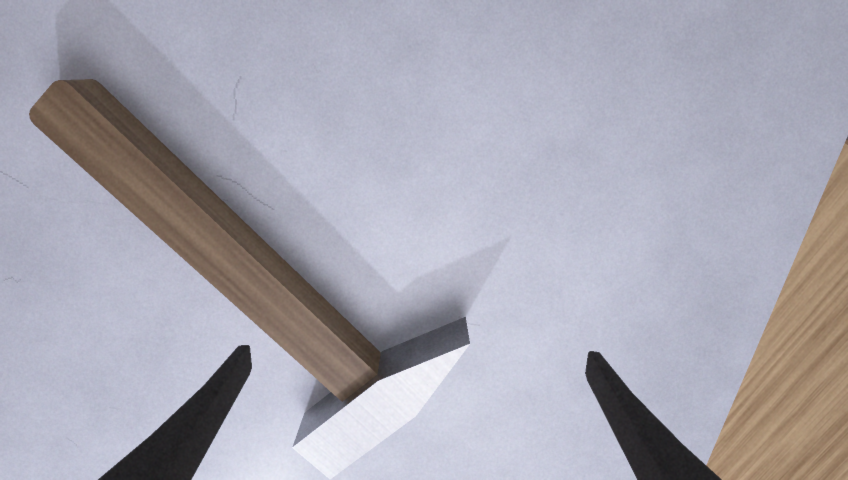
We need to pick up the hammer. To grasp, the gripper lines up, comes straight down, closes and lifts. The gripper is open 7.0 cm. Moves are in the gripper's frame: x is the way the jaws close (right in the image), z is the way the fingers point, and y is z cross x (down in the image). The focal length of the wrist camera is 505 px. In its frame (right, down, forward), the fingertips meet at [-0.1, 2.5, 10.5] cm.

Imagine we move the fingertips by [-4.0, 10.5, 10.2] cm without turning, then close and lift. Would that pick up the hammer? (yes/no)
no
